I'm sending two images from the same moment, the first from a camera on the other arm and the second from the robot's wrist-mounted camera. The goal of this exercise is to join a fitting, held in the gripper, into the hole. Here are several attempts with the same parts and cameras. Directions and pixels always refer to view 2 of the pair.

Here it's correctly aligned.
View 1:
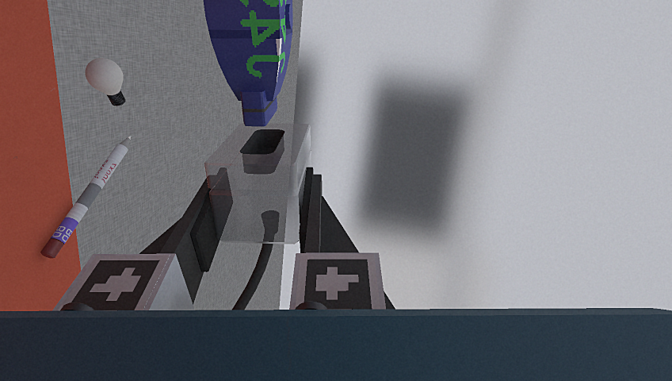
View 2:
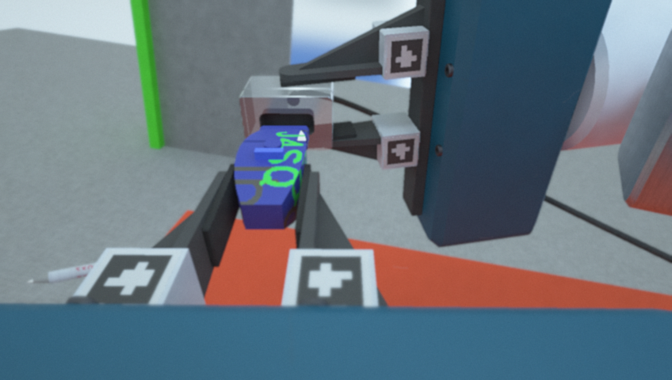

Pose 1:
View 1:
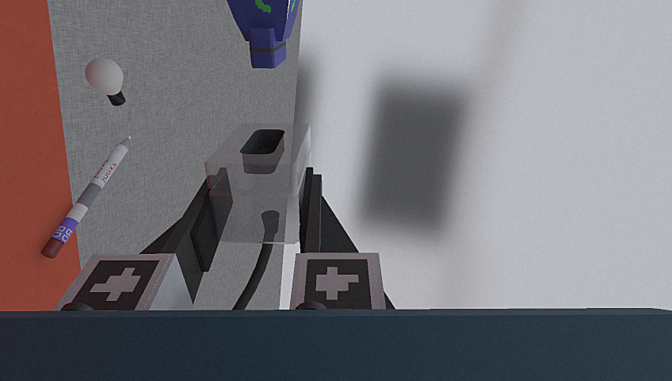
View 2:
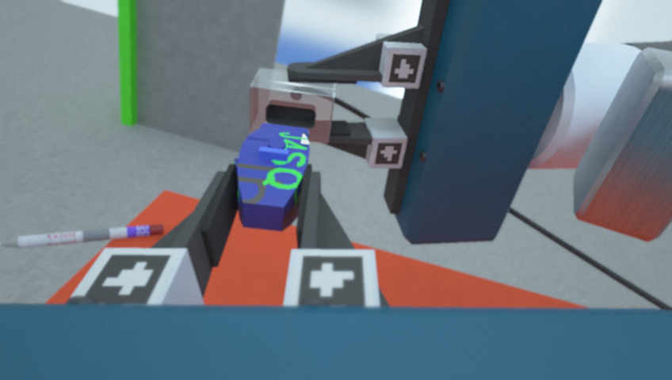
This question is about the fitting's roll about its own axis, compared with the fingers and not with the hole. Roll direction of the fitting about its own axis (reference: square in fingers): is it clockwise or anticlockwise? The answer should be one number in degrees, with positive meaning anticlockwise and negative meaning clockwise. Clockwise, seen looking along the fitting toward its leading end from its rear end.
-7.9

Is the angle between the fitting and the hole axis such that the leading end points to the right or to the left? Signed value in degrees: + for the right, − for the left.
0.0

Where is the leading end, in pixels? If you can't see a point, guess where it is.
(285, 132)

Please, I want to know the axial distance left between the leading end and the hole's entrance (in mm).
21.0 mm
